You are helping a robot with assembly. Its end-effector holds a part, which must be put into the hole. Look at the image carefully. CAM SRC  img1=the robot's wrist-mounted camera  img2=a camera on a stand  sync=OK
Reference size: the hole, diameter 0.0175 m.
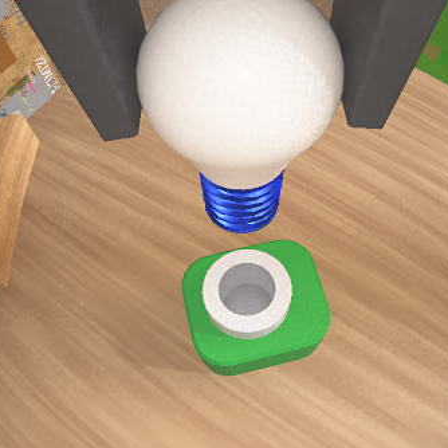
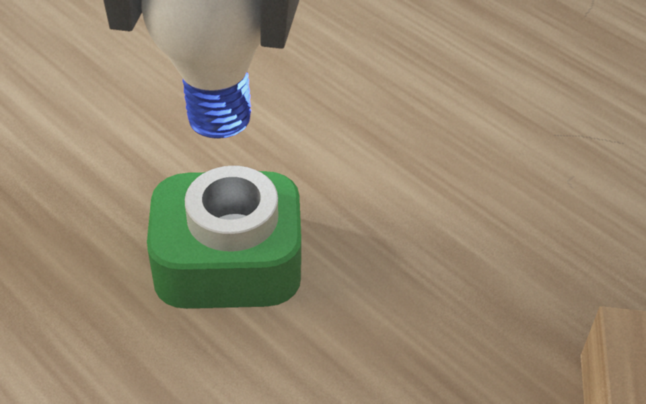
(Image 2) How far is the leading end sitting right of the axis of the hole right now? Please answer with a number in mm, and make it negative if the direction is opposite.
-2
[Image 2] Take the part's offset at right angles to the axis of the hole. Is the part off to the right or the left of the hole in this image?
The left
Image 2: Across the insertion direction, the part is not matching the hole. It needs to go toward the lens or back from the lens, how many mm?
Back from the lens, 6 mm.
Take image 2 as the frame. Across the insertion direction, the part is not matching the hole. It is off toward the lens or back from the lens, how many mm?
Toward the lens, 6 mm.
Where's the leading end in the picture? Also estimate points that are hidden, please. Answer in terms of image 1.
x=241, y=203
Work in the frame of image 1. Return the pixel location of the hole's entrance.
x=246, y=288
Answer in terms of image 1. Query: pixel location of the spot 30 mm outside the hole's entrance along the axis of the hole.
x=243, y=240
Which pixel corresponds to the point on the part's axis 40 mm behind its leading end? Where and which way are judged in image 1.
x=239, y=54
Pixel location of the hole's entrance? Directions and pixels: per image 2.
x=231, y=197
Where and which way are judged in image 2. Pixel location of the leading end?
x=219, y=118
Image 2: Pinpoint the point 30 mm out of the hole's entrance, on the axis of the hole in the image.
x=226, y=123
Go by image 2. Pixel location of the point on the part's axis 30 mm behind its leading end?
x=209, y=26
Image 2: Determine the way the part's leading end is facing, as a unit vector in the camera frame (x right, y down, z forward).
[0.00, 0.69, 0.73]
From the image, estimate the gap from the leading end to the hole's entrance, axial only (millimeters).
37 mm
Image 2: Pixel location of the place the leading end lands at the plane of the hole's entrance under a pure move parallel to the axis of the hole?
x=227, y=212
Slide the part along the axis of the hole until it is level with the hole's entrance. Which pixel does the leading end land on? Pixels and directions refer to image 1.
x=246, y=270
